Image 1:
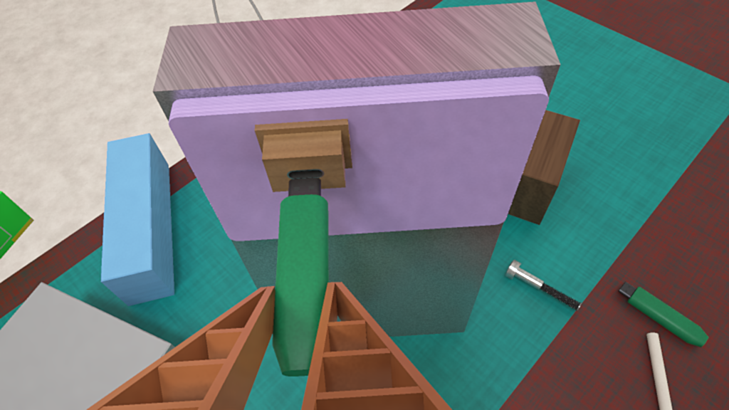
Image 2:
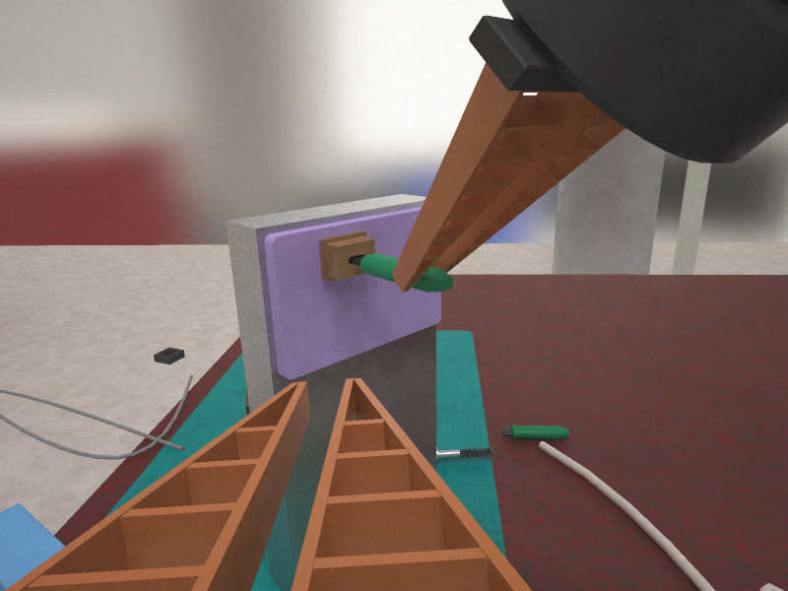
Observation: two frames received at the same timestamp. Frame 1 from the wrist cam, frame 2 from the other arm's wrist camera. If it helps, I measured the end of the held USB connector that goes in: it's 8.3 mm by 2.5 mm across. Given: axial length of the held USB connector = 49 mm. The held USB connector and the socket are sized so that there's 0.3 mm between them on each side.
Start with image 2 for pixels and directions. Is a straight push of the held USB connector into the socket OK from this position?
Yes. It's lined up and straight, so push it straight in.
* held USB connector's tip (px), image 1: [305, 180]
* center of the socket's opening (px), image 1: [305, 174]
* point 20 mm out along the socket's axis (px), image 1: [304, 241]
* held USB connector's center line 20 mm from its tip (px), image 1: [303, 249]
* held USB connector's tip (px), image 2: [360, 260]
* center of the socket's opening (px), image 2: [357, 259]
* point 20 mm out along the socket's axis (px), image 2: [389, 267]
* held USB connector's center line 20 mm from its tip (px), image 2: [392, 269]
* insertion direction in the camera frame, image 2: [-0.67, -0.22, 0.71]
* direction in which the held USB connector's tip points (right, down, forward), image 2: [-0.67, -0.22, 0.71]
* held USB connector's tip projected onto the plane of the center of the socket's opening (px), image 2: [357, 259]
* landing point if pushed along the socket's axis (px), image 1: [305, 174]

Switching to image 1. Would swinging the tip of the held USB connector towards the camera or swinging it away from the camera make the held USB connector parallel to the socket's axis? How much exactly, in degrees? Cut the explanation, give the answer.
0°
